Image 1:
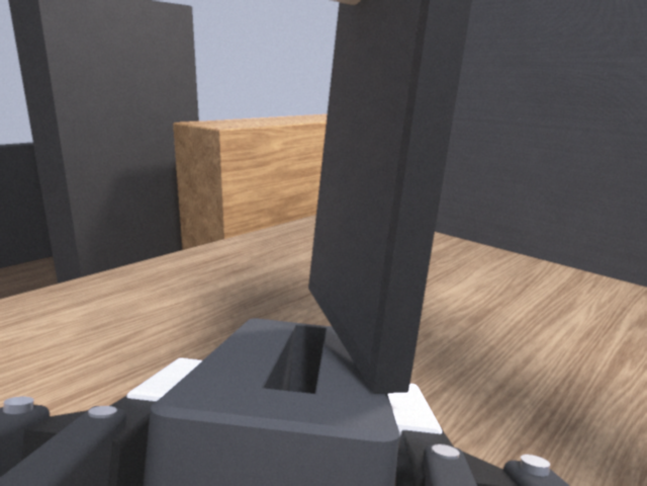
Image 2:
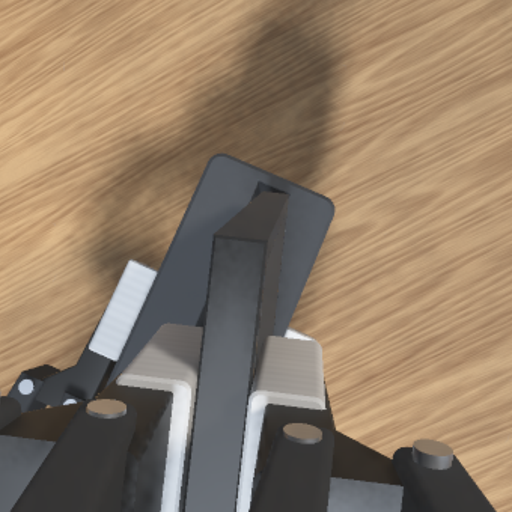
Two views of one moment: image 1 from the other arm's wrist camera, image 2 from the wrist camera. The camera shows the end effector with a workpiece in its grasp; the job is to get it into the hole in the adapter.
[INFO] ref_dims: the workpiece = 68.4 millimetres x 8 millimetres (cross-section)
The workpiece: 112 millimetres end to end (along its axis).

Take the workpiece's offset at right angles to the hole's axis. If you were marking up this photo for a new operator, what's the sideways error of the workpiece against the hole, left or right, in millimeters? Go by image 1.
Right, 11 mm

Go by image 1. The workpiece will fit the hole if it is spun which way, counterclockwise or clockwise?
clockwise

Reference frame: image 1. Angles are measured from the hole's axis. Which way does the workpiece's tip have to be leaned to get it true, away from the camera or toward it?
Toward

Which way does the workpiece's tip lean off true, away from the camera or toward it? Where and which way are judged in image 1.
Away

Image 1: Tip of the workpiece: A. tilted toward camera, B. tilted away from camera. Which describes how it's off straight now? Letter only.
B
